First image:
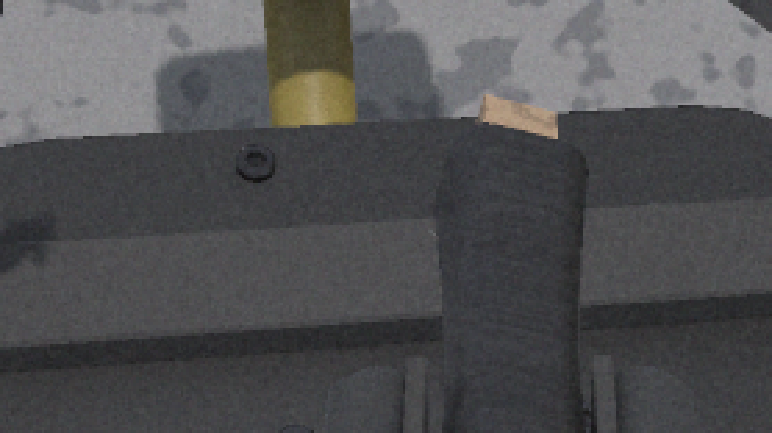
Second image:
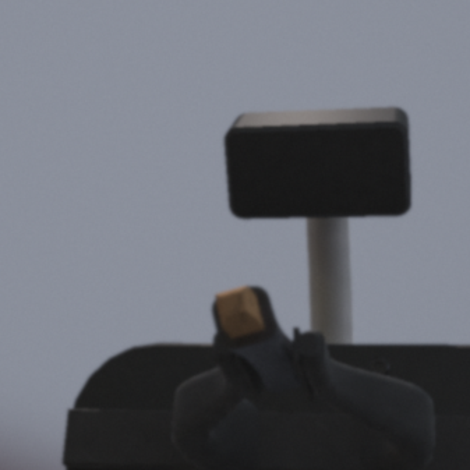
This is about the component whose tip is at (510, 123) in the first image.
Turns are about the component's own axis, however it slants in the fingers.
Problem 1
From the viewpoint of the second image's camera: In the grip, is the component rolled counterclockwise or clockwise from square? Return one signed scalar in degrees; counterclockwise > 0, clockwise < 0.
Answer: +15.7
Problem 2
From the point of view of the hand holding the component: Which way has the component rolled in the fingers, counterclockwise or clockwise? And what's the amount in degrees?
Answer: 15.7 degrees clockwise
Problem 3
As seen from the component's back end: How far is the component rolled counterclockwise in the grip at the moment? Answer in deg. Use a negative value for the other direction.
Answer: -15.7
